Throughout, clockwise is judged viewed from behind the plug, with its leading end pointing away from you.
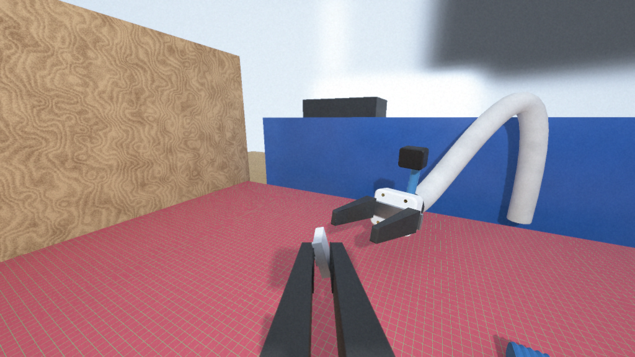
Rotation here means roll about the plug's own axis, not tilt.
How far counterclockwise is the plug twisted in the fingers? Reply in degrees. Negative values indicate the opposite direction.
14
